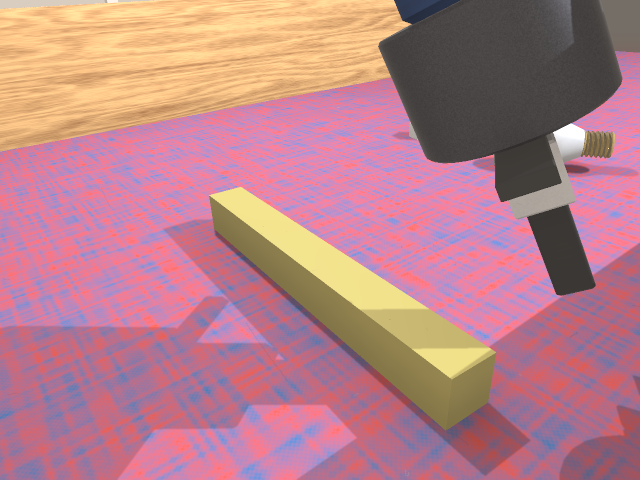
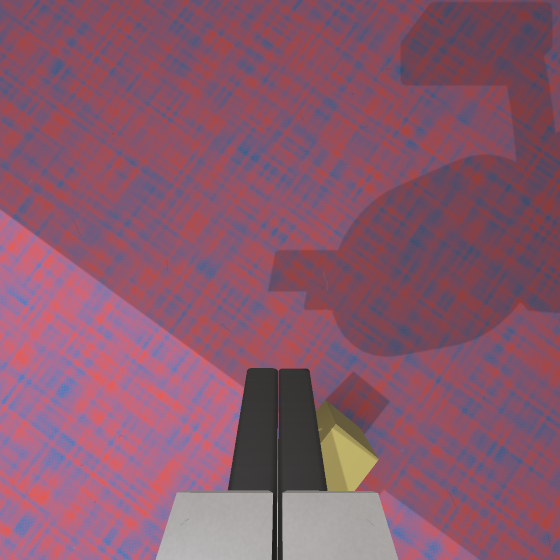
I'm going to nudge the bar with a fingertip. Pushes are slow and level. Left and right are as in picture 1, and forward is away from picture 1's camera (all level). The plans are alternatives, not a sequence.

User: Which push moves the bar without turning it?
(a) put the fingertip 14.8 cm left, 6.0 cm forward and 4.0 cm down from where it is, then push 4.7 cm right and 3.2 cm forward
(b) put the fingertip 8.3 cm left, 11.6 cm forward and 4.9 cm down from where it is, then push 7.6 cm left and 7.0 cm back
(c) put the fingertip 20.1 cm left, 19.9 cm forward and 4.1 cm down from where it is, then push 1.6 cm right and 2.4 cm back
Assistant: (c)

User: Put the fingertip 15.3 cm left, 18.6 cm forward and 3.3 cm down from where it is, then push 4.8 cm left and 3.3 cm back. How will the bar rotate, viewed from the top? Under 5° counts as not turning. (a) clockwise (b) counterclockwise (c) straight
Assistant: b

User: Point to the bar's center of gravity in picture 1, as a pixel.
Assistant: [312, 271]
